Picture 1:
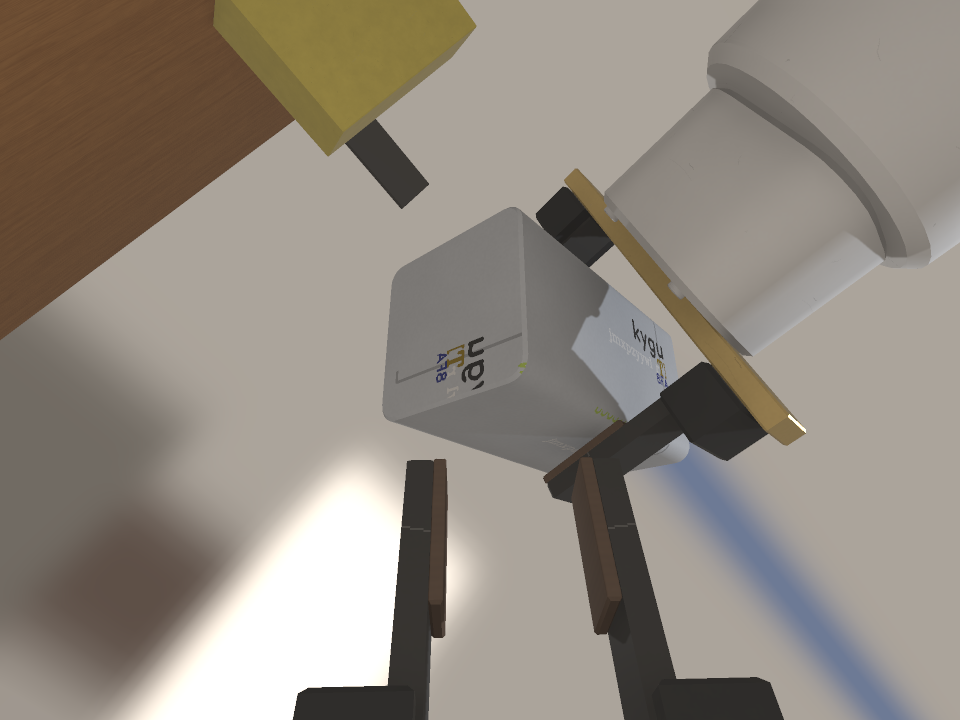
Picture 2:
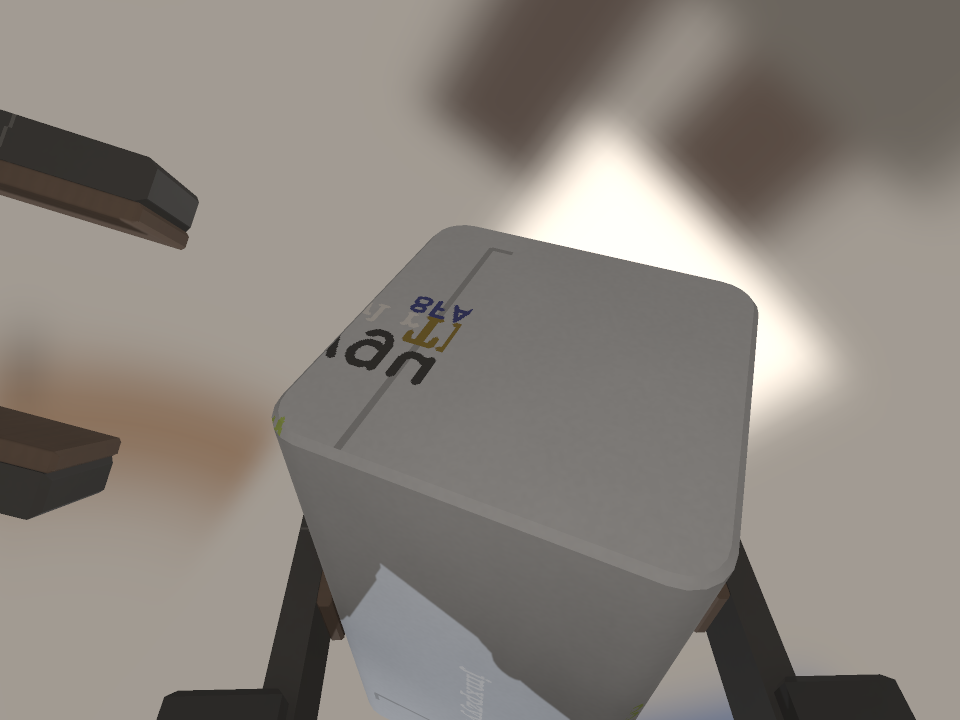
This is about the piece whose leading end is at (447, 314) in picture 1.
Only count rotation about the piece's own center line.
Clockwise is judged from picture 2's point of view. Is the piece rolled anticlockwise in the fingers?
no

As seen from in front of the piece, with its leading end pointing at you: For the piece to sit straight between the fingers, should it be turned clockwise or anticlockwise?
anticlockwise
